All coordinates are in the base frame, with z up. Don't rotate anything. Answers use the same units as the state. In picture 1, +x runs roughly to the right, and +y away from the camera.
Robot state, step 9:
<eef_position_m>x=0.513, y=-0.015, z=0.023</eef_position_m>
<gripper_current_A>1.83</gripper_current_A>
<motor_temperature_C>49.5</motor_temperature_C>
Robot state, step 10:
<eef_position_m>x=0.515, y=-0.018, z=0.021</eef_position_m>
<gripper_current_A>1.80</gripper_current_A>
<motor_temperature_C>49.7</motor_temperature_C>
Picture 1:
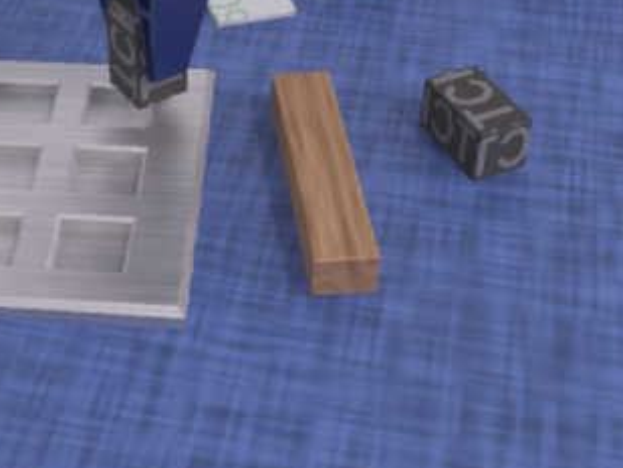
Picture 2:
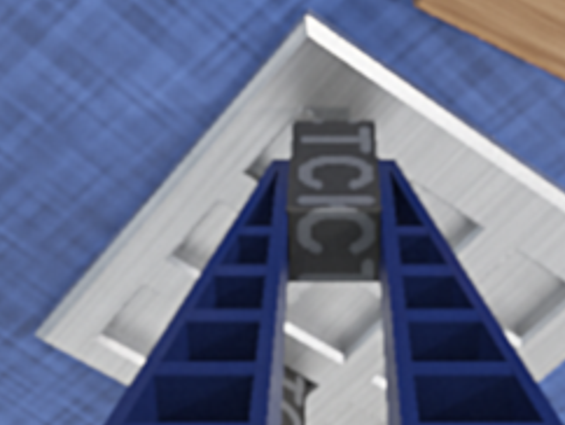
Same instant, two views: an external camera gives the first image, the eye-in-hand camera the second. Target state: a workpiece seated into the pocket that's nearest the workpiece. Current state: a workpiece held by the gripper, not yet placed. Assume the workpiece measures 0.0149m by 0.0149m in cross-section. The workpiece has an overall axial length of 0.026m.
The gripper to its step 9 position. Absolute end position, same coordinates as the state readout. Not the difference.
x=0.513, y=-0.015, z=0.023
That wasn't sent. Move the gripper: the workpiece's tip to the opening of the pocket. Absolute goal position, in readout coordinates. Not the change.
x=0.507, y=-0.019, z=0.015
